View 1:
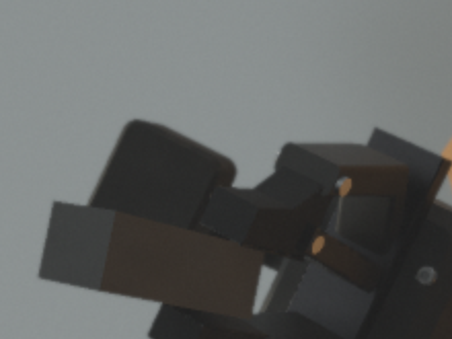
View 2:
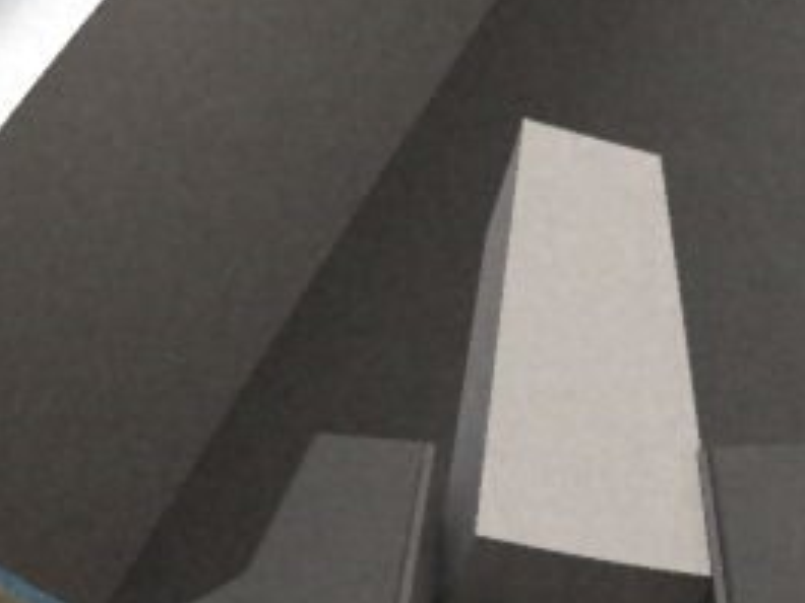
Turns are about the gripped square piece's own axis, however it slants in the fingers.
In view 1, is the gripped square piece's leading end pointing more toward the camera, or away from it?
Toward
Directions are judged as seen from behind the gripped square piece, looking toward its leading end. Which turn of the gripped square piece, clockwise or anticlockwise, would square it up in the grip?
Anticlockwise
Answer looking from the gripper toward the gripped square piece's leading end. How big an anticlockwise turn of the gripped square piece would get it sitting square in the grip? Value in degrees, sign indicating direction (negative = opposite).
16.1
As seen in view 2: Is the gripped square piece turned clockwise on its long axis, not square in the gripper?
Yes
